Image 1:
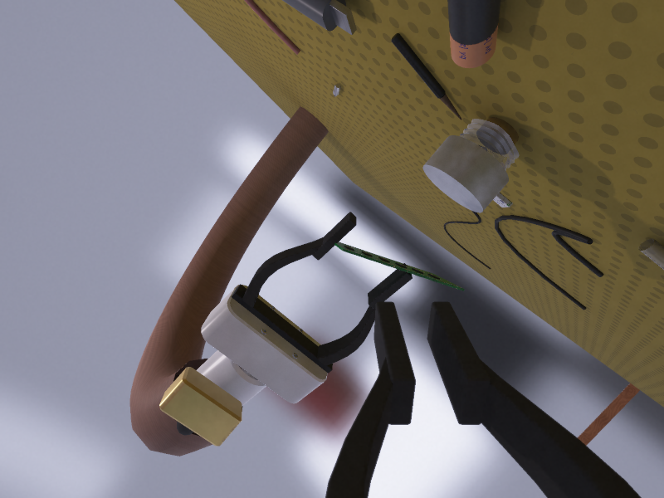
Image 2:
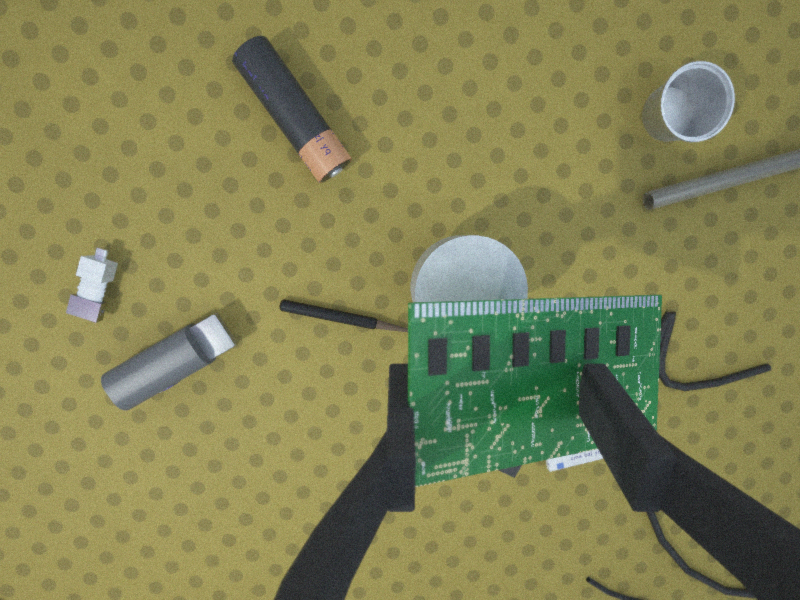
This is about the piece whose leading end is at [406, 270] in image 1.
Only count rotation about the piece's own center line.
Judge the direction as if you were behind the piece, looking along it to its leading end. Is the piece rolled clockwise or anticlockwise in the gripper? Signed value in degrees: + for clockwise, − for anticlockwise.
+23

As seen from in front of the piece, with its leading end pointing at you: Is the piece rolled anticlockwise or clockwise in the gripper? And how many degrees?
23° anticlockwise

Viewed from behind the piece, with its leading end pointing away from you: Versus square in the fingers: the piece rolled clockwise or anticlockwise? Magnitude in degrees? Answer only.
23° clockwise
